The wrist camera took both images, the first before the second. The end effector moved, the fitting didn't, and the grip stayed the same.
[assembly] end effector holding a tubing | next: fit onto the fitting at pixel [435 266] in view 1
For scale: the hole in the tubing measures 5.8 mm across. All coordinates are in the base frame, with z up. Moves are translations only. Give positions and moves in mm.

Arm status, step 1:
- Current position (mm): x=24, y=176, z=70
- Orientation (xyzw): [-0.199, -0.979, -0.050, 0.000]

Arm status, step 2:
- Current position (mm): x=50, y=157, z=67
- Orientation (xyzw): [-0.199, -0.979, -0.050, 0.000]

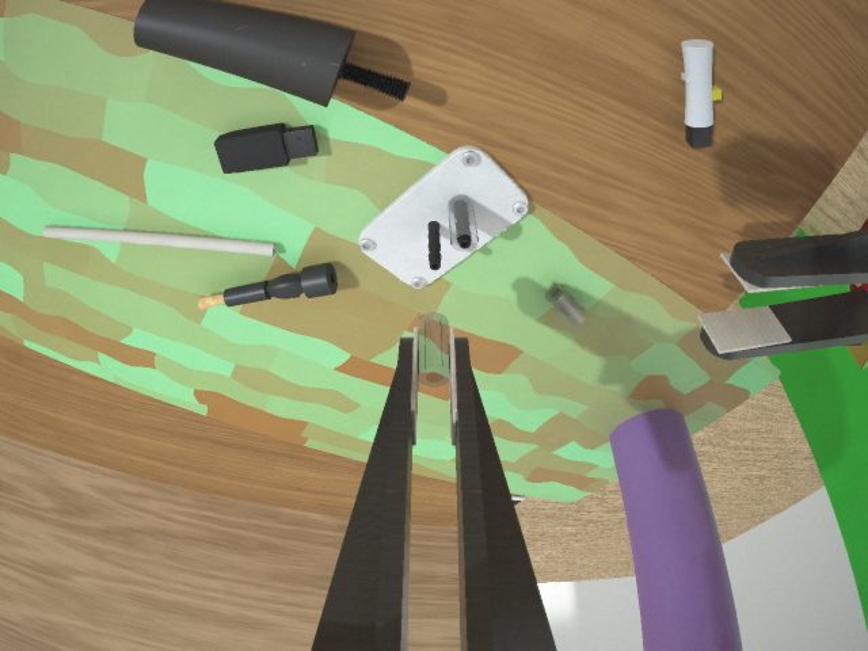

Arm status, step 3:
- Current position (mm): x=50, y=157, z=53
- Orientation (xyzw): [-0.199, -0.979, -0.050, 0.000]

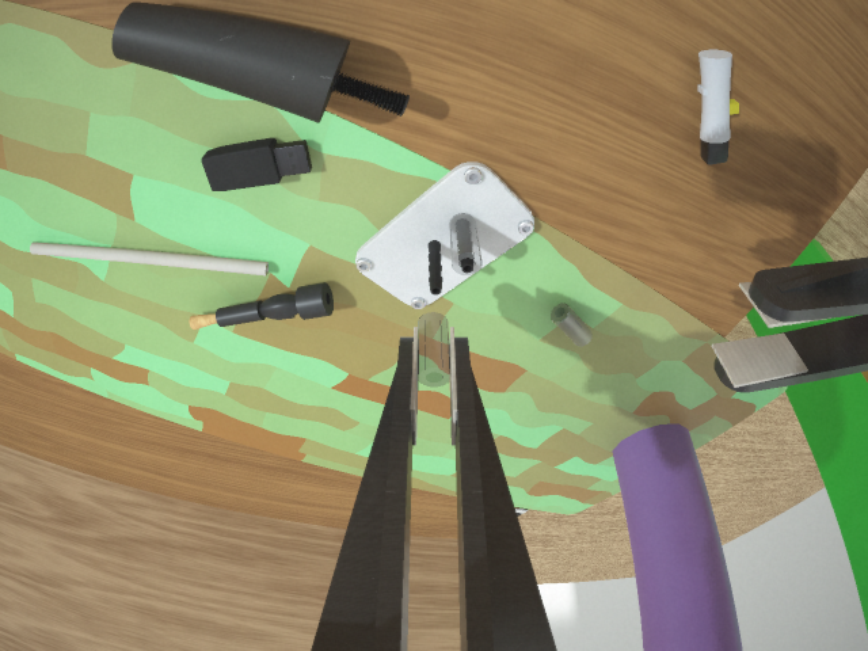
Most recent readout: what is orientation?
[-0.199, -0.979, -0.050, 0.000]
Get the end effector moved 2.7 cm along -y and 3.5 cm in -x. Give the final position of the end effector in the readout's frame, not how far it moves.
x=15, y=130, z=53
